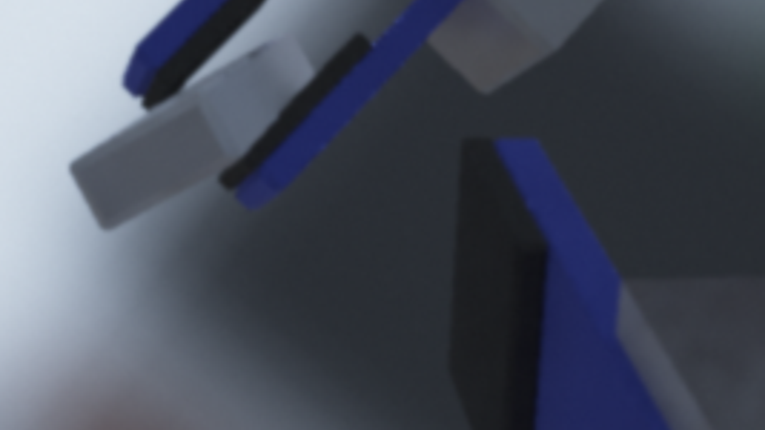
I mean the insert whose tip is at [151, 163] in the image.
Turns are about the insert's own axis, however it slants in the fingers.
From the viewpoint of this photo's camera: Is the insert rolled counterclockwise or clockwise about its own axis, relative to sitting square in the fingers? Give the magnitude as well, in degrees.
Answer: 17° clockwise
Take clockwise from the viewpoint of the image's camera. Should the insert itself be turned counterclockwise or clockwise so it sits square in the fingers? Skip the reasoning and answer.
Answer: counterclockwise
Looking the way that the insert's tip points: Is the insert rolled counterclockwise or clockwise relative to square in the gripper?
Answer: counterclockwise
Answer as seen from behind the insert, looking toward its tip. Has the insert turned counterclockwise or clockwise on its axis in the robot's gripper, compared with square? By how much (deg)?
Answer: 17° counterclockwise
